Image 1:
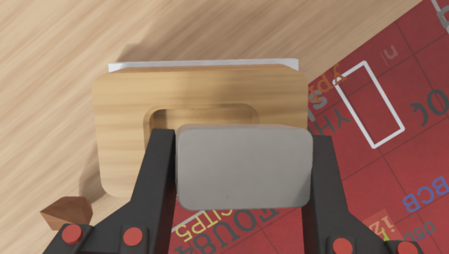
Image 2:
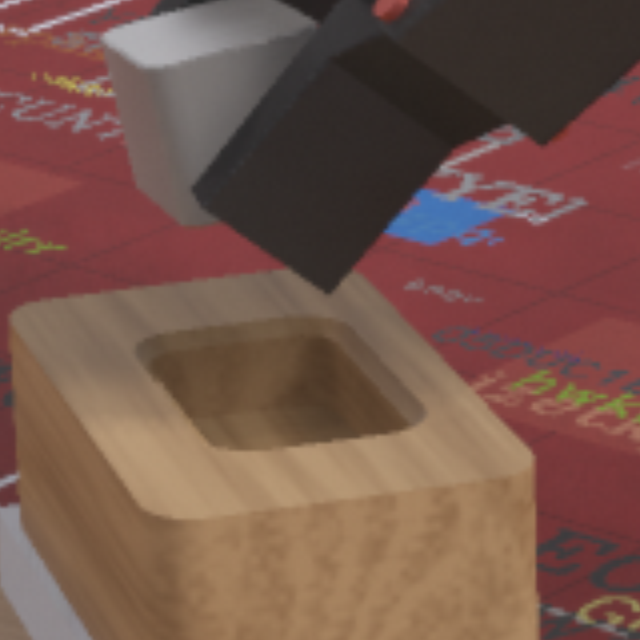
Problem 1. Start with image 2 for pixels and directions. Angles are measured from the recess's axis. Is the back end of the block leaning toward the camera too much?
No

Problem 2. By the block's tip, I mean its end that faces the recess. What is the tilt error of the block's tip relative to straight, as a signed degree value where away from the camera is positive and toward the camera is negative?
-6.6°

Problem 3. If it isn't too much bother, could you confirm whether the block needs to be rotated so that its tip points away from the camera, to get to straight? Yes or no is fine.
Yes

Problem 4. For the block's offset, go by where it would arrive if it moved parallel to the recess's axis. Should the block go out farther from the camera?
No

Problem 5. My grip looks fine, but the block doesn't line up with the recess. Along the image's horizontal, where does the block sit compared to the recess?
To the left of it.

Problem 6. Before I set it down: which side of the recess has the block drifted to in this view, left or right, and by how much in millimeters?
Left, 3.2 millimeters

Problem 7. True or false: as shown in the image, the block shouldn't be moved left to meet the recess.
True

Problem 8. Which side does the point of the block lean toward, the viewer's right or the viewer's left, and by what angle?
The viewer's right, 11.2°
